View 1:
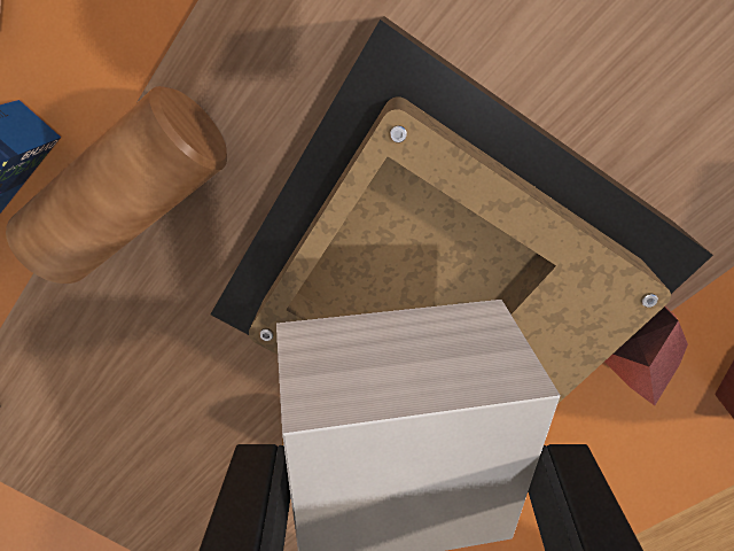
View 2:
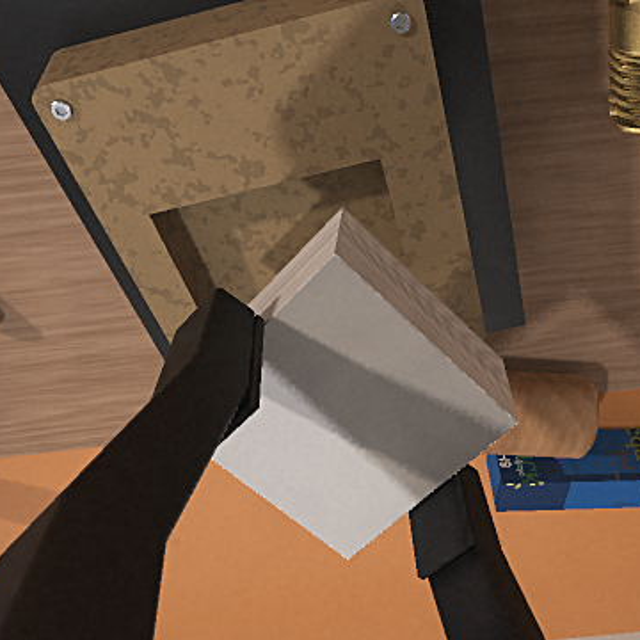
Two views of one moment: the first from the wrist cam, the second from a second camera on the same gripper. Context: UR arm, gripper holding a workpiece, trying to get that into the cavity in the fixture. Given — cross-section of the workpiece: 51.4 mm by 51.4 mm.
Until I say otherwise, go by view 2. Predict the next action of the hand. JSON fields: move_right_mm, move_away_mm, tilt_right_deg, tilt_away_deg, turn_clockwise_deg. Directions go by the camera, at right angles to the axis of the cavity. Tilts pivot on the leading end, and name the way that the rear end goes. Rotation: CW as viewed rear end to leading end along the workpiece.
{"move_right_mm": -11.8, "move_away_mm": 2.8, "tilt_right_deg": 5, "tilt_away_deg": 15, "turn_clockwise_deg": 32}
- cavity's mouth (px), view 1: [415, 288]
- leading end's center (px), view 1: [388, 388]
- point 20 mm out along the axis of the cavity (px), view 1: [416, 325]
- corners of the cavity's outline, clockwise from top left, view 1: [387, 156], [556, 265], [437, 394], [285, 310]
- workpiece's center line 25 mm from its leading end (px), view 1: [412, 475]
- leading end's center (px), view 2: [348, 359]
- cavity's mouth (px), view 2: [299, 281]
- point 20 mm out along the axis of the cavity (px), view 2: [299, 330]
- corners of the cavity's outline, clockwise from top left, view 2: [148, 214], [380, 158], [427, 338], [235, 380]
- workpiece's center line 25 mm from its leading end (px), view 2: [343, 412]
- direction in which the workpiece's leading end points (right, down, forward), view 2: [-0.02, -0.52, 0.86]
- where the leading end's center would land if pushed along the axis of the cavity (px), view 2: [344, 273]
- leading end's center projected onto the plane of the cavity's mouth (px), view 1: [391, 316]
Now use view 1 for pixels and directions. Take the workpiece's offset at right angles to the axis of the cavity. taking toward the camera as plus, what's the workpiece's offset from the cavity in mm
-9.9 mm
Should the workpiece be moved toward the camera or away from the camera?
toward the camera
